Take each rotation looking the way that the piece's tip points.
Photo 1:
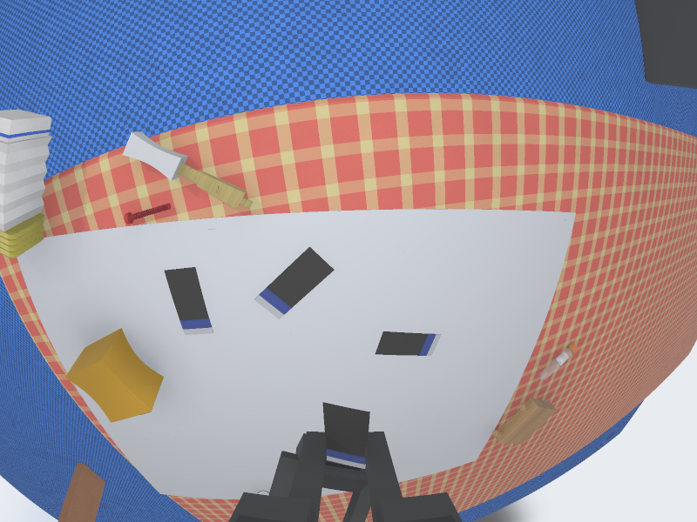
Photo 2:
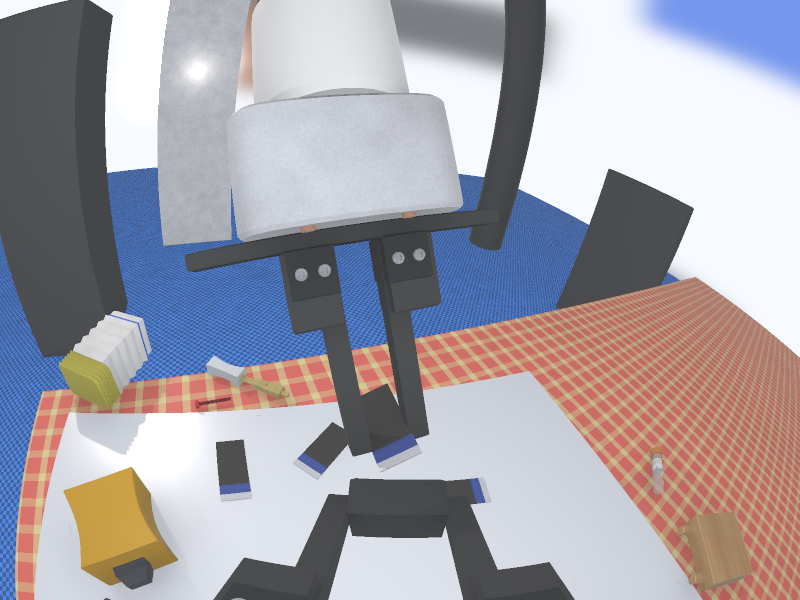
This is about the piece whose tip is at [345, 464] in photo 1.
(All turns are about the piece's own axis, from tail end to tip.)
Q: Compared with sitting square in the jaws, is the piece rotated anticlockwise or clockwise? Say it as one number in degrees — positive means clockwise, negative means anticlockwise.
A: +16
